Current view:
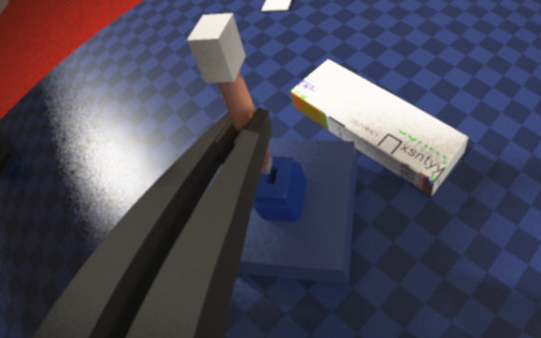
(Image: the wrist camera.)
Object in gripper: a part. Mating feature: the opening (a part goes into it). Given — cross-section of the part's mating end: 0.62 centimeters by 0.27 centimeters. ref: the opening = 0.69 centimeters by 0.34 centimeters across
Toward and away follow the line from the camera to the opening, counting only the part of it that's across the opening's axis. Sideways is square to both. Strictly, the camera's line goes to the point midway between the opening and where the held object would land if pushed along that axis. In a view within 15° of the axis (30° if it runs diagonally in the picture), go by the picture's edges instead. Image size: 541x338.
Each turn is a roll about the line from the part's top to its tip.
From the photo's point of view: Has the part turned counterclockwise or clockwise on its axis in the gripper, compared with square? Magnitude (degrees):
0.0 degrees
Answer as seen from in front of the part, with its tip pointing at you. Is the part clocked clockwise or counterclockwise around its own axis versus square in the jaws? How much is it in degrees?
0.0 degrees
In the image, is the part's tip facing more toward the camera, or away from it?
away
